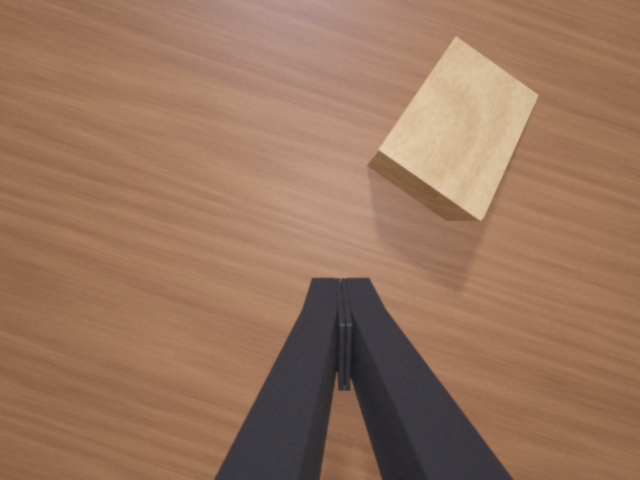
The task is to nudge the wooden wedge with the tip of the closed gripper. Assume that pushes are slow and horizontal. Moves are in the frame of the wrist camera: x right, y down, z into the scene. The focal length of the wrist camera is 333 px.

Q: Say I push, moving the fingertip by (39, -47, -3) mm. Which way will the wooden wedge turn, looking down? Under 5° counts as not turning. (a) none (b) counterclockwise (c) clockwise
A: b
